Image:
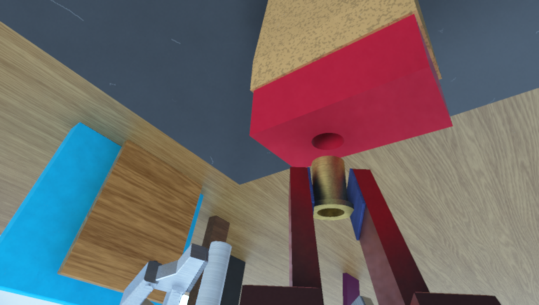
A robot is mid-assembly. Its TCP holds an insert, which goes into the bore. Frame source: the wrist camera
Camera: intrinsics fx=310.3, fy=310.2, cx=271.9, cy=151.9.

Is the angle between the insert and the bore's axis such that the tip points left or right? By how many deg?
0 degrees
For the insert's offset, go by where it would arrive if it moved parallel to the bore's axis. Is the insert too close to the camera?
No.
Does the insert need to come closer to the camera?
Yes.
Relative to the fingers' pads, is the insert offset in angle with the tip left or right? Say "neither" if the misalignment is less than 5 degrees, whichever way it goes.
neither
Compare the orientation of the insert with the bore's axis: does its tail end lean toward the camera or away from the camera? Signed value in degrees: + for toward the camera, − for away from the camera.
0
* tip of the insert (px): (328, 163)
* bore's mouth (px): (327, 141)
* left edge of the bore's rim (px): (311, 142)
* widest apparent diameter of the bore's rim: 33 px
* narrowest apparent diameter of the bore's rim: 17 px
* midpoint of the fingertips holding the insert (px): (327, 184)
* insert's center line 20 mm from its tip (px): (330, 210)
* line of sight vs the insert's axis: 62 degrees
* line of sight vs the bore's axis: 58 degrees
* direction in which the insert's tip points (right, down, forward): [0.04, -0.86, 0.50]
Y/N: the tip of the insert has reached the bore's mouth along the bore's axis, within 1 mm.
no
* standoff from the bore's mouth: 8.8 mm
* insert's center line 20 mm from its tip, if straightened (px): (330, 210)
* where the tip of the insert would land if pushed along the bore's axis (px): (327, 145)
